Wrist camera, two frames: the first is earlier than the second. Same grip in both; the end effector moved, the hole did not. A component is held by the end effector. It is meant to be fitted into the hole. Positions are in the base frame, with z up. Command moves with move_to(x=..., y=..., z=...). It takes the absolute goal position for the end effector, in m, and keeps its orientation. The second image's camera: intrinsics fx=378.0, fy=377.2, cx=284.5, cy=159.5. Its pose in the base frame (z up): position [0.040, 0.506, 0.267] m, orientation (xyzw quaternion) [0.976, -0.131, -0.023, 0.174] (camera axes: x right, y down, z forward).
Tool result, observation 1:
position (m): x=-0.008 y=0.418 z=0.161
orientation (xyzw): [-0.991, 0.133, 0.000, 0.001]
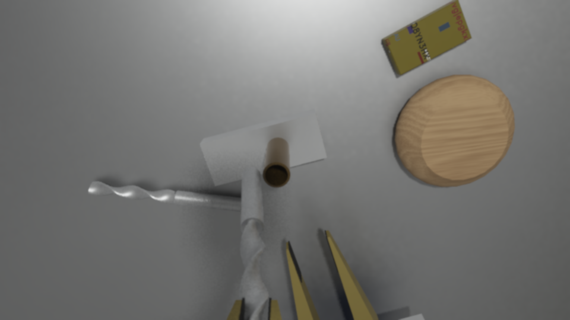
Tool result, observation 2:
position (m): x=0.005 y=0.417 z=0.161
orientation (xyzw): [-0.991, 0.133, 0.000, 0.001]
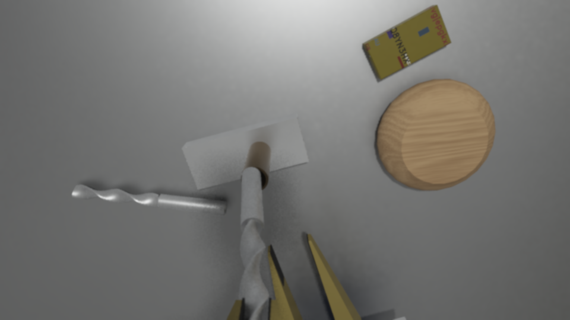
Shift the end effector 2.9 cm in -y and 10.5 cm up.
move_to(x=0.005, y=0.388, z=0.266)

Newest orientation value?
[-0.991, 0.133, 0.000, 0.001]

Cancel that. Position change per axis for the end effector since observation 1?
x=0.013 y=-0.001 z=0.000

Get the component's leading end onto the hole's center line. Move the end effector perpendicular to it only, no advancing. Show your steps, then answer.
Now at x=0.005 y=0.417 z=0.161
Move by x=0.000 y=-0.005 z=0.000
x: 0.005 + 0.000 = 0.005
y: 0.417 - 0.005 = 0.412
z: 0.161 + 0.000 = 0.161
Answer: move_to(x=0.005, y=0.412, z=0.161)
